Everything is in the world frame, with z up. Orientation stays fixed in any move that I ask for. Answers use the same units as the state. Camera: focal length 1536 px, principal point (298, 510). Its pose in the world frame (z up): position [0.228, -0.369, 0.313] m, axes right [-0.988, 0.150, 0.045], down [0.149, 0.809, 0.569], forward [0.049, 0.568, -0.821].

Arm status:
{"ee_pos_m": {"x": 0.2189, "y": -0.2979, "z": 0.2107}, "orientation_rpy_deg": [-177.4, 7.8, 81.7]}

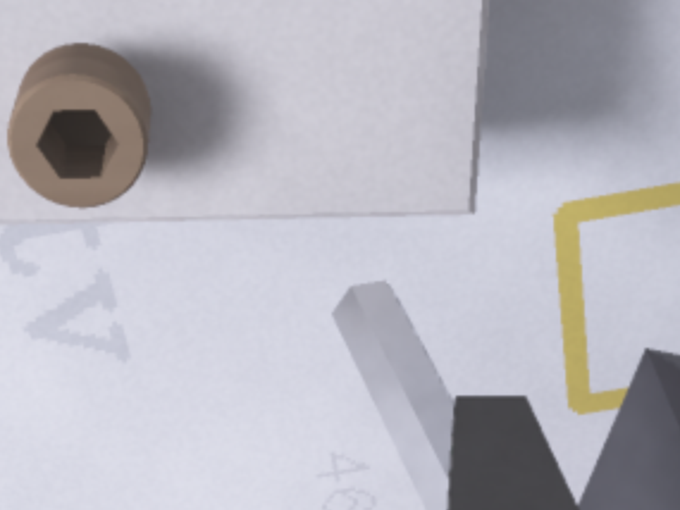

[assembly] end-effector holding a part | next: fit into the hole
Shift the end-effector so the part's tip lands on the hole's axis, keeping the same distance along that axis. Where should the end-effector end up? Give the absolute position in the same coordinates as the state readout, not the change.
{"x": 0.2421, "y": -0.3144, "z": 0.2107}
